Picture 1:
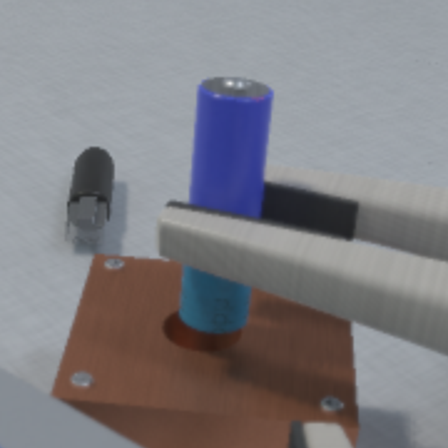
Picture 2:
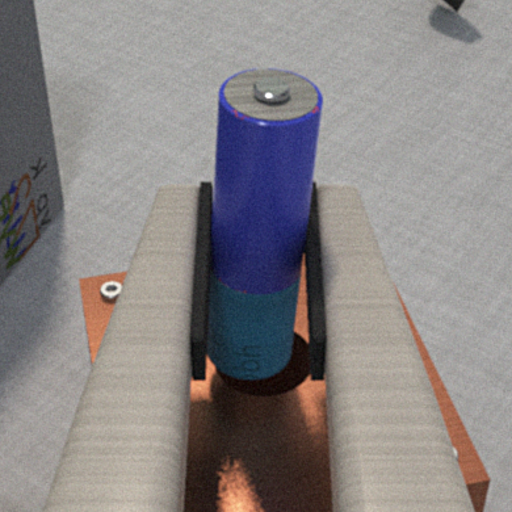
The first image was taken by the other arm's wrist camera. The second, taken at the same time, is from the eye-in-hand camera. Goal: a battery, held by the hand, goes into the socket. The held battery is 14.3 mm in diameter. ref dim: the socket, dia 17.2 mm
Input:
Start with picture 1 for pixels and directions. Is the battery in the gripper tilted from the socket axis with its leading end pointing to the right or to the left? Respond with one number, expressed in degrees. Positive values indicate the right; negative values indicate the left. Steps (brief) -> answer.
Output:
Leading end at (213, 317)
50 mm back along its center line: (235, 86)
If it were straight, that would be at (231, 92)
The difference has a component of 4.4 px to the right
At about 5.42 px/mm, that's 4.4 / 5.42 = 0.8 mm
Its back end leans asin(0.8 / 50) = 1° that way, so its leading end points to the left
So: -1
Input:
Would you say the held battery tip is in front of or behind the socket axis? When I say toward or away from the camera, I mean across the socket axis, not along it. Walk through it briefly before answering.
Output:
Picture 1: leading end at (213, 317), socket at (202, 328)
Picture 2: leading end at (248, 349), socket at (263, 358)
Let g be the gap along the axis, d the offset away from picture 1's camera, and s the offset to the right in picture 1
s ≈ 2.2 mm
In picture 1 it looks 2.6 mm out along the axis: 0.83 g + 0.56 d = 2.6
In picture 2 it looks -2.6 mm across the axis (right is positive): 0.97 d + 0.26 s = -2.6
Solving: g = 5.3 mm, d = -3.3 mm
So: In front
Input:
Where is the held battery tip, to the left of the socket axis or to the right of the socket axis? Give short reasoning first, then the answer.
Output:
Leading end at (213, 317), socket at (202, 328)
Gap along the axis ≈ 5.3 mm
Pushed straight in, it lands at (211, 338)
Its miss has a component of 10.1 px to the right
Scale that way ≈ 4.71 px/mm
Offset = 10.1 / 4.71 = 2.1 mm
So: Right
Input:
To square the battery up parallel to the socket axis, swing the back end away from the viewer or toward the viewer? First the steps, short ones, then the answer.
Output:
If it were straight, the battery would be seen about 57° from end-on
It's seen about 61° from end-on
Its back end leans 61 - 57 = 4° away from the viewer, so its leading end points toward the viewer
So: Toward
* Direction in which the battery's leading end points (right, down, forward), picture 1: [-0.04, 0.79, 0.62]
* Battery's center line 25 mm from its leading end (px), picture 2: (258, 234)
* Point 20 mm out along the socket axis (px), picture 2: (264, 271)
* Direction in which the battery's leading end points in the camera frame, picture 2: [-0.07, 0.77, 0.64]
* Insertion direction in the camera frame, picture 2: [0.00, 0.77, 0.64]
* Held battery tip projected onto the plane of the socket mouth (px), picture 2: (248, 371)
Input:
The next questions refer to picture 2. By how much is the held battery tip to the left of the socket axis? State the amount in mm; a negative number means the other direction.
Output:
+2.6
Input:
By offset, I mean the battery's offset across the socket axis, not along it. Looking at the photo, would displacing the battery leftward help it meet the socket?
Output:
No
